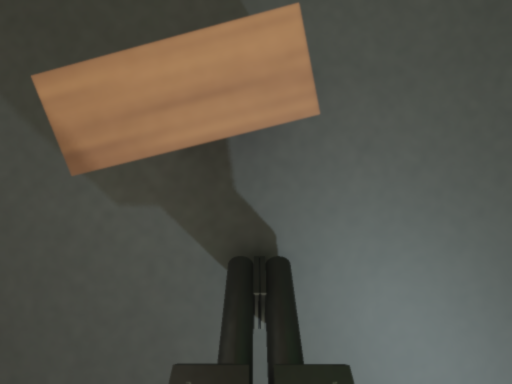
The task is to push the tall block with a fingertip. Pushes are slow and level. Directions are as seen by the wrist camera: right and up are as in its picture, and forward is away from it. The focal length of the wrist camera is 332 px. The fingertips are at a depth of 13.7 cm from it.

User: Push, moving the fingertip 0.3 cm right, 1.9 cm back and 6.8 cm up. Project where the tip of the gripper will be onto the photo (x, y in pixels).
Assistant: (267, 94)

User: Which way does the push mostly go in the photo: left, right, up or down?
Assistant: up

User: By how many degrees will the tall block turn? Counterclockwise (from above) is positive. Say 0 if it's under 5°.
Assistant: 16
